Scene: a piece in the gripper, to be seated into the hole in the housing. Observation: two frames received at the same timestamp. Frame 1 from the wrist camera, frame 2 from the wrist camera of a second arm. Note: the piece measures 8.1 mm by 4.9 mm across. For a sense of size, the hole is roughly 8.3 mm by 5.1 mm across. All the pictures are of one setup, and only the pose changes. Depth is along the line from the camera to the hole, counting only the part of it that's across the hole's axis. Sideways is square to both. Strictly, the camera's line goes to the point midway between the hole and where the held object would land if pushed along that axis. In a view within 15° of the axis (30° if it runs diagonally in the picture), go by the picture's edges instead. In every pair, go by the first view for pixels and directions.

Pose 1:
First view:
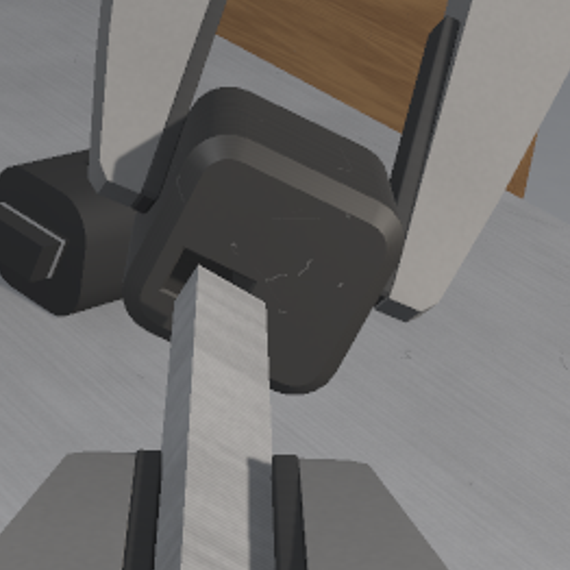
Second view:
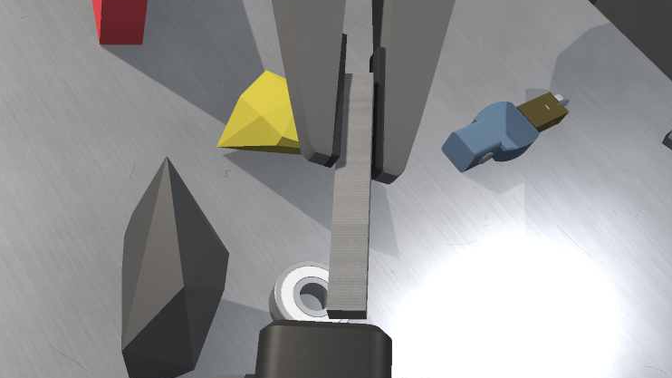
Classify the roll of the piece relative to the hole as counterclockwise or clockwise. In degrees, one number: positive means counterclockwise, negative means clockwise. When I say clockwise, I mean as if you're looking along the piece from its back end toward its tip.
-5
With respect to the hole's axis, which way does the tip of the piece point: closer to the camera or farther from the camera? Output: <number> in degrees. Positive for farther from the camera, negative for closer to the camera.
0
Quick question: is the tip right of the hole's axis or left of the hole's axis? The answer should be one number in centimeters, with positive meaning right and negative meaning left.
+0.13

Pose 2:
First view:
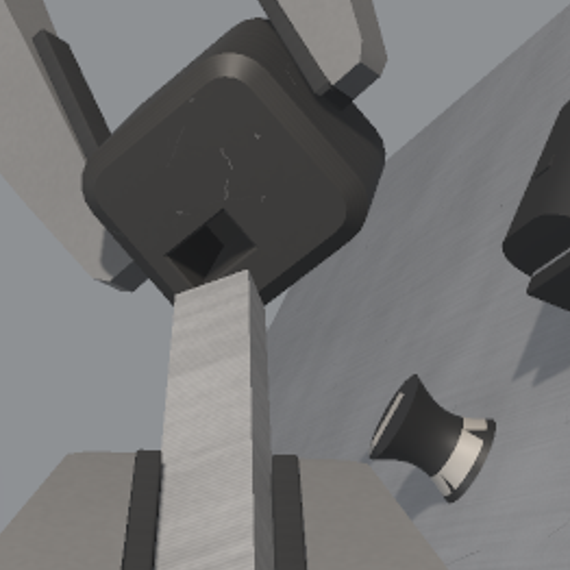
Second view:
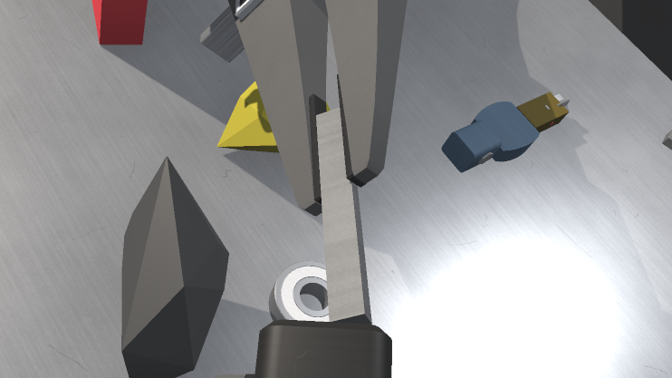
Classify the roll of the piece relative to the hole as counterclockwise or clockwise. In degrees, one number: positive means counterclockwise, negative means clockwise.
-20
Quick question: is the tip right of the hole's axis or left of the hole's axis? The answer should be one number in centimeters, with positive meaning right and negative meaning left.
+0.35

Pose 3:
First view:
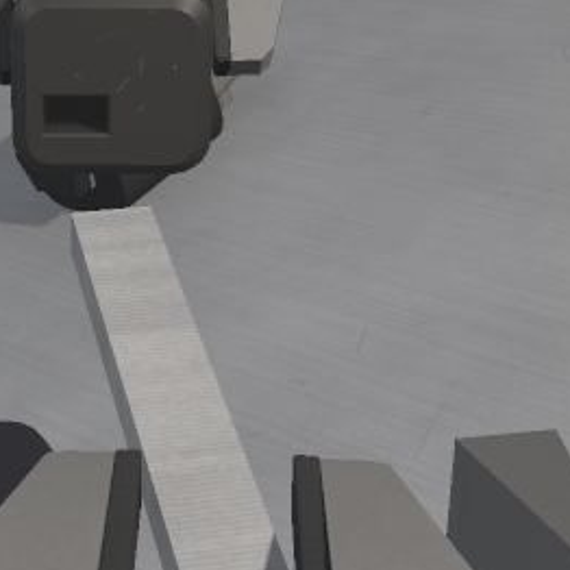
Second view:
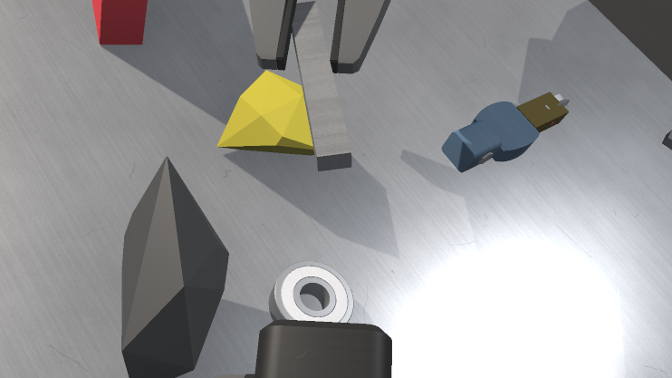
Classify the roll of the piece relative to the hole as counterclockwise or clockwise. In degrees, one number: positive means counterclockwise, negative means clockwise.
0
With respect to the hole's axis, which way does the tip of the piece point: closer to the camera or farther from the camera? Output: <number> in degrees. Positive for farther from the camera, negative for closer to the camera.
-10
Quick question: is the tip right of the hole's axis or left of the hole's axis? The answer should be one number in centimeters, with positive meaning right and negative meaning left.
+0.50

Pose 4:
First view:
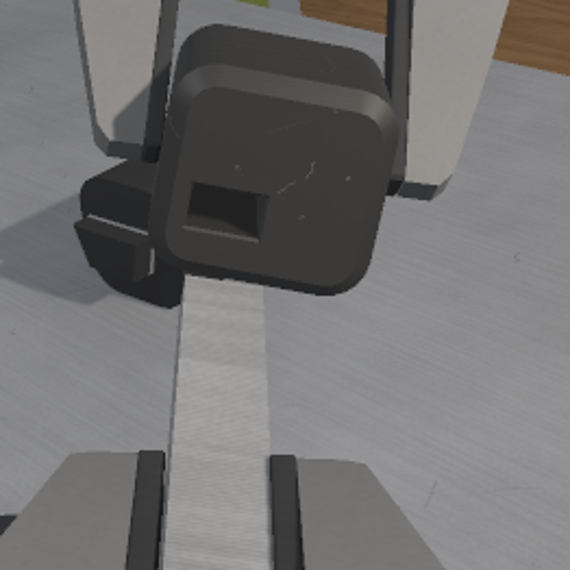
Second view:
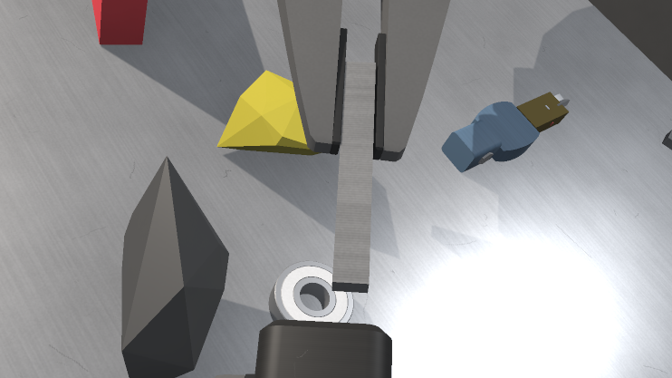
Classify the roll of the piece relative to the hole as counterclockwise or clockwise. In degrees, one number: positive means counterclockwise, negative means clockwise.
+2
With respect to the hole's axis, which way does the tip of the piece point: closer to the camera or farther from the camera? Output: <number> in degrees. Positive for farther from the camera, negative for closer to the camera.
0
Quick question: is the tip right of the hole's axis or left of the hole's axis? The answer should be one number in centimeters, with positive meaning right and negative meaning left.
-0.03

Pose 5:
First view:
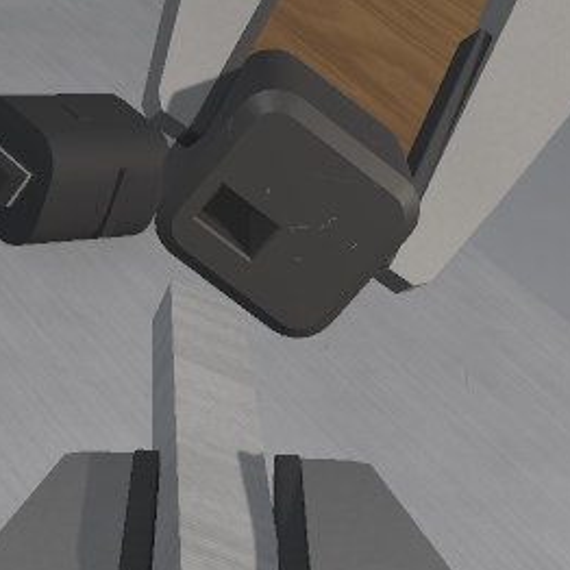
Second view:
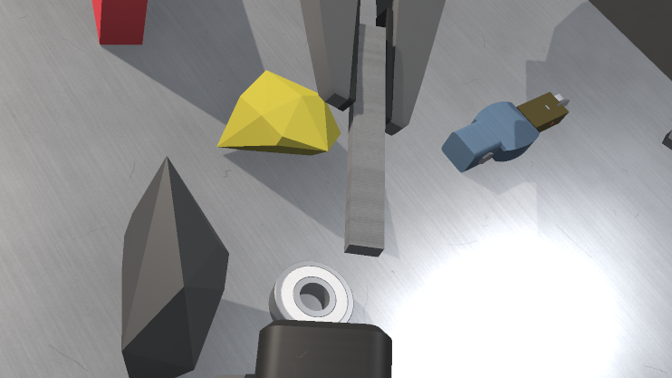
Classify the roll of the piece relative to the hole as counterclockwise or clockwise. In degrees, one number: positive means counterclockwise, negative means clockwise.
+15
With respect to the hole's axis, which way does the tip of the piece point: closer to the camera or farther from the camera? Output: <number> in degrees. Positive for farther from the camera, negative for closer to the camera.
+2
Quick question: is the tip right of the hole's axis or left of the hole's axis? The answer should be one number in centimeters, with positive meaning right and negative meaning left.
-0.41

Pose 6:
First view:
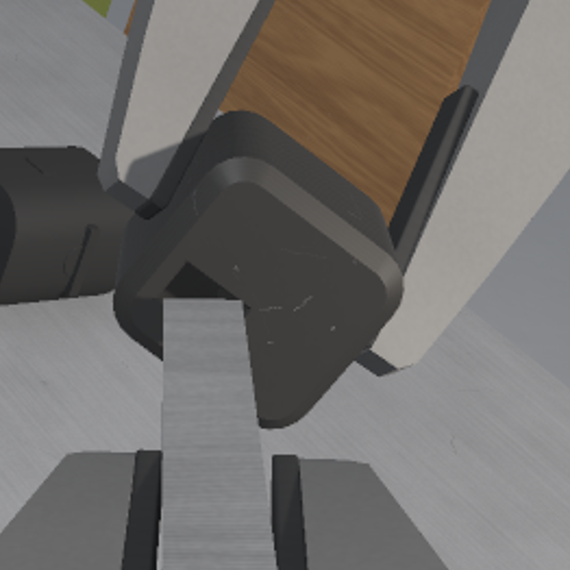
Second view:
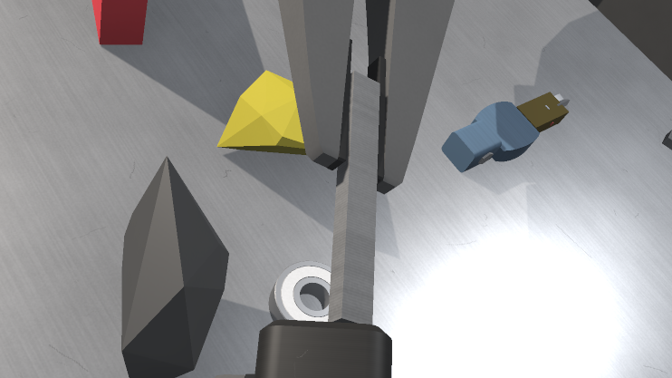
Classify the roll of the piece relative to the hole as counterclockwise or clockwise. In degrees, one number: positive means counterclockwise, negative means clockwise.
+37
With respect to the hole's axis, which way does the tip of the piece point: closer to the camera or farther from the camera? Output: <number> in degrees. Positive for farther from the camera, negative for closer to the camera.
+2
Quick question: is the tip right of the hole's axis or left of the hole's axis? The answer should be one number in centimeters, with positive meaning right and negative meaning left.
0.00
